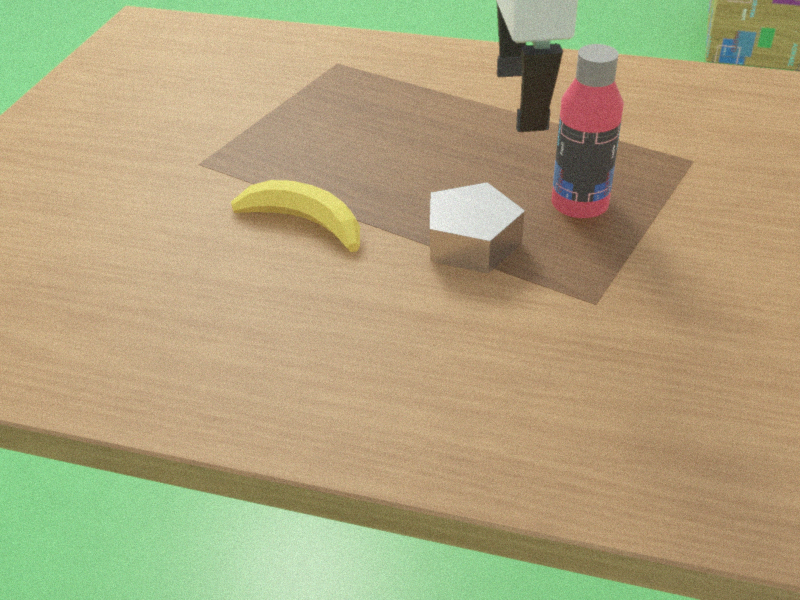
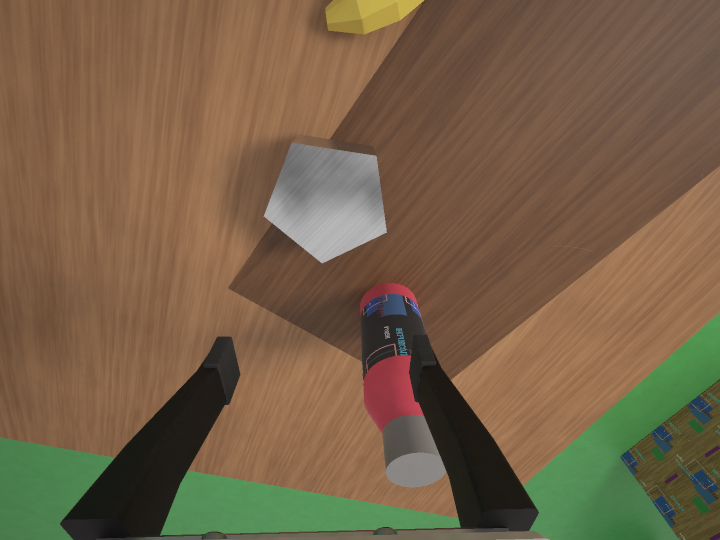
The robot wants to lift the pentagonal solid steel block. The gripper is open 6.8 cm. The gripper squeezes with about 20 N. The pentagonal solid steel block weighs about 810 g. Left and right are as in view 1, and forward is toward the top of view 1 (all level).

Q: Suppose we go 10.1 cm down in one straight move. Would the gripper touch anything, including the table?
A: No
